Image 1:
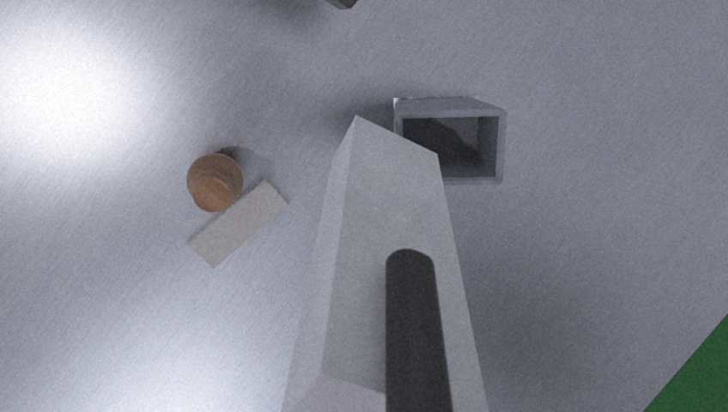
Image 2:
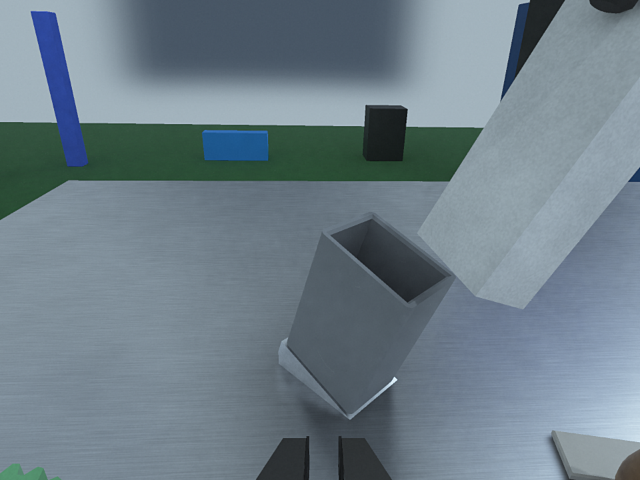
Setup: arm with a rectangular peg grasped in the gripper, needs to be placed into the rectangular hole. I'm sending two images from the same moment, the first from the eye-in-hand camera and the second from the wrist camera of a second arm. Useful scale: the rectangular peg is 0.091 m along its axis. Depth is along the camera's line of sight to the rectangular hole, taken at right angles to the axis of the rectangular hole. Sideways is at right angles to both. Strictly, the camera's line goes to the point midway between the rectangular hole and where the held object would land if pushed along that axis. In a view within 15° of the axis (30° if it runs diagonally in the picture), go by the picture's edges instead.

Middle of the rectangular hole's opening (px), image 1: [450, 148]
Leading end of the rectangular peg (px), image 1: [384, 156]
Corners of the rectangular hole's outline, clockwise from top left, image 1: [402, 118], [499, 116], [496, 177], [403, 179]
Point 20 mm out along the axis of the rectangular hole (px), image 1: [457, 159]
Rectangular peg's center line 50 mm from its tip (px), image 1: [383, 258]
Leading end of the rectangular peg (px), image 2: [466, 268]
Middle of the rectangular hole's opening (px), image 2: [388, 253]
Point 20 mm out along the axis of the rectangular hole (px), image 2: [412, 203]
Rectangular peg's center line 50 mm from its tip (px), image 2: [589, 97]
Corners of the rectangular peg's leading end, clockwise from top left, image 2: [416, 233], [459, 247], [523, 309], [475, 296]
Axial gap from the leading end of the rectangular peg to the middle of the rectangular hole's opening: 13 mm
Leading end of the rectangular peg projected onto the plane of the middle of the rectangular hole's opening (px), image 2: [446, 300]
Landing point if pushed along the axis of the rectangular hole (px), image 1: [385, 149]
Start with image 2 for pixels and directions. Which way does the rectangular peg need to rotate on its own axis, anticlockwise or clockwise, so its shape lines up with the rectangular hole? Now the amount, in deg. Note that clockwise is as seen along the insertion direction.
Anticlockwise, 29°
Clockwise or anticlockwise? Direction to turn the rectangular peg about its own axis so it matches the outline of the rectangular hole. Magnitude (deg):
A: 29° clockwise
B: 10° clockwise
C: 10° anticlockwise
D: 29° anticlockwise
D
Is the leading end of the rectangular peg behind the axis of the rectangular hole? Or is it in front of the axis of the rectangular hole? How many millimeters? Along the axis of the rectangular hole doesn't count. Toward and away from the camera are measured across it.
In front, 8 mm
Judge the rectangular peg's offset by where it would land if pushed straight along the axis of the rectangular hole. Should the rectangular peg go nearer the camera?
No
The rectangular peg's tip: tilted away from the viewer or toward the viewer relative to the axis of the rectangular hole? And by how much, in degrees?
Toward, 17°
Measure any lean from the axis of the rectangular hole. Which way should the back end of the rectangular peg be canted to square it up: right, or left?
It should be canted left.
